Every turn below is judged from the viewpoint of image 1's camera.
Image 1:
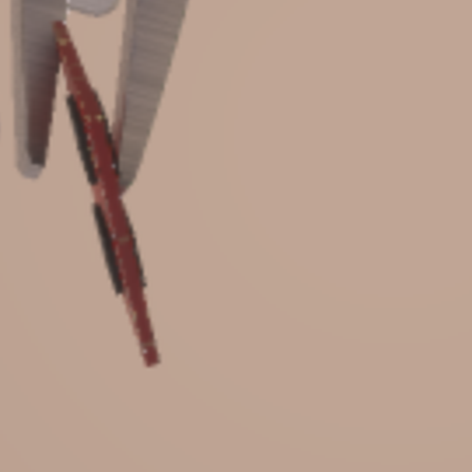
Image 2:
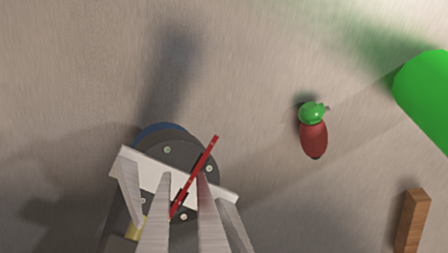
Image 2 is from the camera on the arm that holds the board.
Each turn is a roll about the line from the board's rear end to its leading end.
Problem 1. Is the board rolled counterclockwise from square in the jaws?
Yes

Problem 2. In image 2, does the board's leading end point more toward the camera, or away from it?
Away

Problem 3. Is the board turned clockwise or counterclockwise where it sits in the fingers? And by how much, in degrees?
Counterclockwise, 31°
